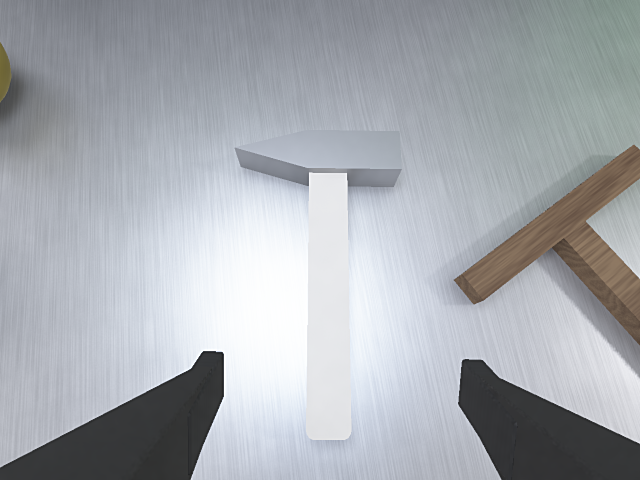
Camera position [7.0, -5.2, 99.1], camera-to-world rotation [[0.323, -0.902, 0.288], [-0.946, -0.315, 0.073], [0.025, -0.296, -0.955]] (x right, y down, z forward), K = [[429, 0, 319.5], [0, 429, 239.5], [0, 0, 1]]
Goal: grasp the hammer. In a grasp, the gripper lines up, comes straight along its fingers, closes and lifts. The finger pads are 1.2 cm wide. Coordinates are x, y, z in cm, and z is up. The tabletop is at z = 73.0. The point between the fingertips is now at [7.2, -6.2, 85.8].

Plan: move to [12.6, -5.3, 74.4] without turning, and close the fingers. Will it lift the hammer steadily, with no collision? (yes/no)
no
